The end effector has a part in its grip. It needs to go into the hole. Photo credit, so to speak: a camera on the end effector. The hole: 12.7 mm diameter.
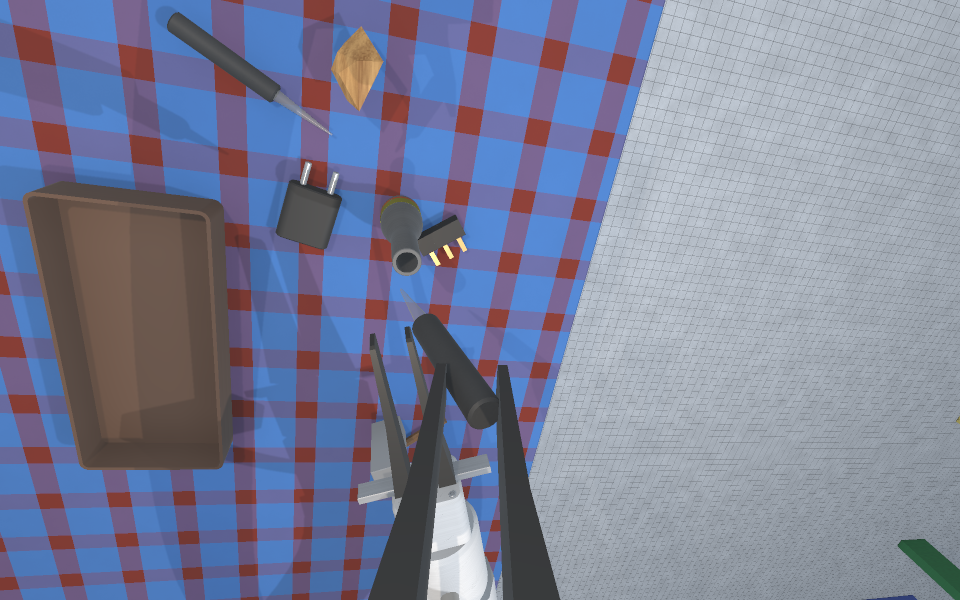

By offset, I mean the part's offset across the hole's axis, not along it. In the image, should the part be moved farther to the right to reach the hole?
Yes
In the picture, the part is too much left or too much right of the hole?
Too much left
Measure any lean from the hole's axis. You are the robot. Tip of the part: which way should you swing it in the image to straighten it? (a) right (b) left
a
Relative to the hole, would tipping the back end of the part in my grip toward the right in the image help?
No
